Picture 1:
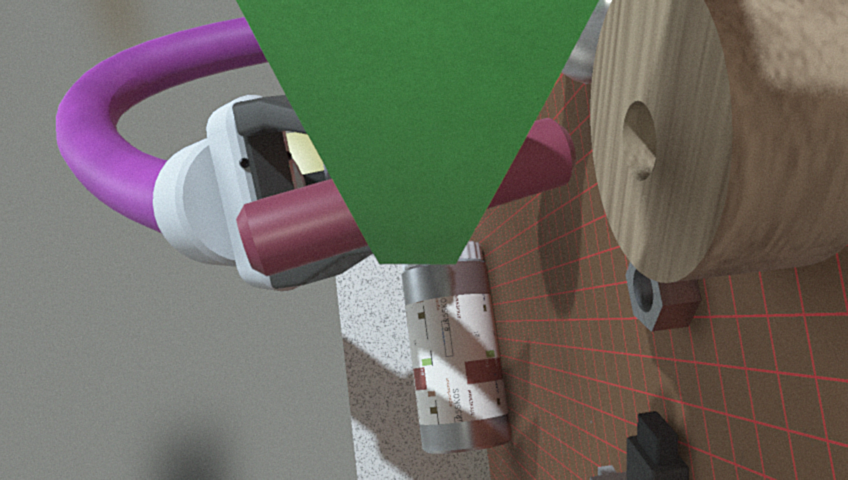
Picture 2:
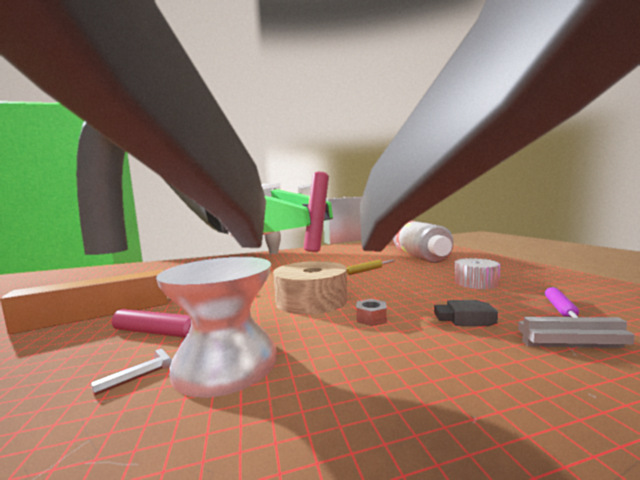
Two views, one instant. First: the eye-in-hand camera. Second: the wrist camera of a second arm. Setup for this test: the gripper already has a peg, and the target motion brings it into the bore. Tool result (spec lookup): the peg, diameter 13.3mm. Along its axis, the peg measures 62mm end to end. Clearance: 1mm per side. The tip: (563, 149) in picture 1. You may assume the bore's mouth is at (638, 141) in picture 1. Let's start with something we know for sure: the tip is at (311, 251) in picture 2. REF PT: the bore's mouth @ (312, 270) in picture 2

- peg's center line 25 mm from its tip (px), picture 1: (442, 185)
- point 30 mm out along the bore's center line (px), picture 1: (485, 157)
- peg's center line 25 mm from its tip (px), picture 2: (315, 220)
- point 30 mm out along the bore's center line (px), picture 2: (310, 232)
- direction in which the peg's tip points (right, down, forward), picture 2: [-0.12, 0.99, 0.01]
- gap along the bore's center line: 14.7 mm
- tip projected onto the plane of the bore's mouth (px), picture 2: (312, 270)
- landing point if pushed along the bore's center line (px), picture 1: (638, 141)
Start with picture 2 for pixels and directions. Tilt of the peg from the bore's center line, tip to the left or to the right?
left
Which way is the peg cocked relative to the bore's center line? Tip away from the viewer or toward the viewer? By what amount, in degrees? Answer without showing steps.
8° toward
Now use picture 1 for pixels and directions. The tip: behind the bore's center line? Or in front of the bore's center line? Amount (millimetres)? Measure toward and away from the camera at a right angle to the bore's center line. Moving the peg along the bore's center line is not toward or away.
0.2 mm behind
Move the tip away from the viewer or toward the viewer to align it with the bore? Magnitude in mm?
0.2 mm toward
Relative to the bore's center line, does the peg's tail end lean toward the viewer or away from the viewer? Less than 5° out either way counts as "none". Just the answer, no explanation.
toward
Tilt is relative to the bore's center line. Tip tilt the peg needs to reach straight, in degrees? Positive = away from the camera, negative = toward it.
-8°
